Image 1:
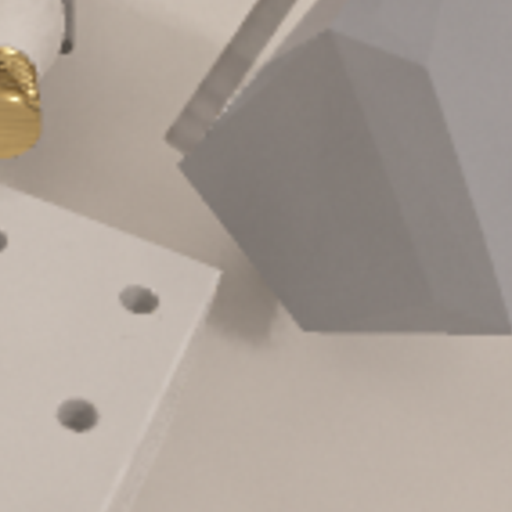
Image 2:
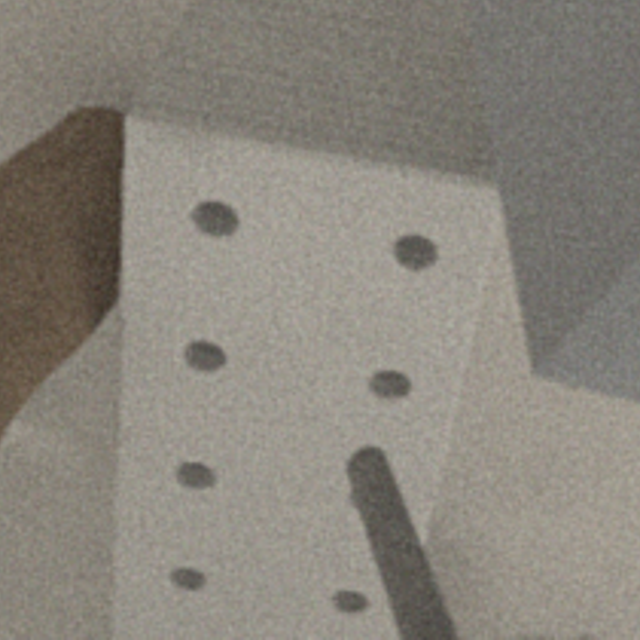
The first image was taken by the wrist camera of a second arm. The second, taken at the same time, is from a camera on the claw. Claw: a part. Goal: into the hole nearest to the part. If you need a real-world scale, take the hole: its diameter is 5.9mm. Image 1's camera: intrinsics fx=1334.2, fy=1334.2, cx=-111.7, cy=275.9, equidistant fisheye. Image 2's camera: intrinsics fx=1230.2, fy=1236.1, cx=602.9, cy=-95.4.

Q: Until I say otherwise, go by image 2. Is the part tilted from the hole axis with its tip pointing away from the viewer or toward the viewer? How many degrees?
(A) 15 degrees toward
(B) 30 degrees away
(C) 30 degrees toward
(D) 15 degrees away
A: B
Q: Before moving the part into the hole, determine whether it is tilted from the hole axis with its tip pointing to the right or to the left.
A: Left
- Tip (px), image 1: [176, 146]
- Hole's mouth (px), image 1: [139, 298]
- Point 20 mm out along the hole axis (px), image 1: [165, 200]
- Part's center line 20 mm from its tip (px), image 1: [260, 24]
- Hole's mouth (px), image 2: [414, 253]
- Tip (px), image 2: [367, 466]
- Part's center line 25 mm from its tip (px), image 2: [418, 607]
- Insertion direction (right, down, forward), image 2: [0.02, -0.49, 0.87]
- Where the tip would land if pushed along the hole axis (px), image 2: [411, 254]
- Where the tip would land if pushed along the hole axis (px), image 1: [136, 299]
